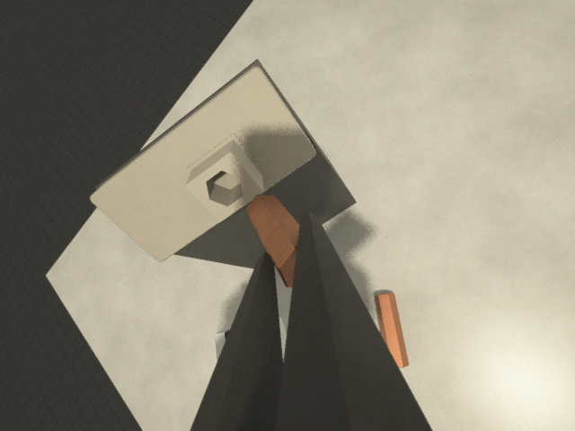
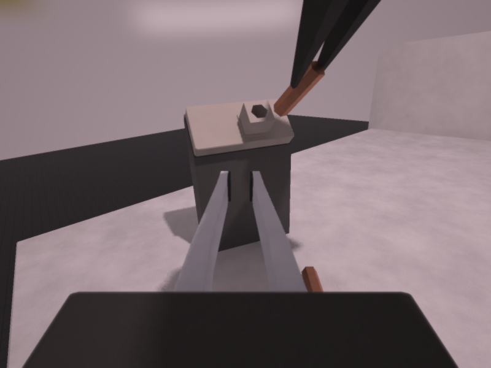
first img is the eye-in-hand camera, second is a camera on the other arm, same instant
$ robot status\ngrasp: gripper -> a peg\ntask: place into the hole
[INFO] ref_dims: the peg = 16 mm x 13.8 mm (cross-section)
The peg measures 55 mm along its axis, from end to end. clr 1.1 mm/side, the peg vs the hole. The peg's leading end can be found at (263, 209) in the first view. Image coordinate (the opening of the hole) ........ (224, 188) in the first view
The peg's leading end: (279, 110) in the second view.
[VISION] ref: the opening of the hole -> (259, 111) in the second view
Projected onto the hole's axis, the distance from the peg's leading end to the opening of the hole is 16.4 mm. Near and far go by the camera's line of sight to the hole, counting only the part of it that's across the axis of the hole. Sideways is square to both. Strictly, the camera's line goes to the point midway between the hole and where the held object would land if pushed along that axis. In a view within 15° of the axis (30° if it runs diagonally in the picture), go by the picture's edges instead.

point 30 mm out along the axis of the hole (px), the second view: (268, 90)
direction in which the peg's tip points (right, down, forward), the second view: [-0.41, 0.37, 0.83]
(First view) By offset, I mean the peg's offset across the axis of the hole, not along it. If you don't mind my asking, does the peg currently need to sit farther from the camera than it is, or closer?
closer
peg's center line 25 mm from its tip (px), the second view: (295, 93)
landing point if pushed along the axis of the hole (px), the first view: (262, 194)
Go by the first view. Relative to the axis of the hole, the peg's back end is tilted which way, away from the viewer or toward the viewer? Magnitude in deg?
7° toward
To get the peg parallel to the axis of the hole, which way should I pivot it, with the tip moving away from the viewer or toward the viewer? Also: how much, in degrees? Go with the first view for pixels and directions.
7° toward
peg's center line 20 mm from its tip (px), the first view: (274, 226)
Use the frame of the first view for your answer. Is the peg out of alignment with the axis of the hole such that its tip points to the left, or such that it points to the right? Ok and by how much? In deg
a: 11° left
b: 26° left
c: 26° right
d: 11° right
a
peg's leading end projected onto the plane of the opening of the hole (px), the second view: (274, 120)
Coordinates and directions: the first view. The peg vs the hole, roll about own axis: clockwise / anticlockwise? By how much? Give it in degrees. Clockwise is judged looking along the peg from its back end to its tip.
14° anticlockwise
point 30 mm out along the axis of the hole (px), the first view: (219, 217)
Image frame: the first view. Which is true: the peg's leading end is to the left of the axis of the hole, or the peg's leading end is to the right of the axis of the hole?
right
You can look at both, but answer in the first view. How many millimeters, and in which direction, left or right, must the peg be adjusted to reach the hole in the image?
18 mm, left
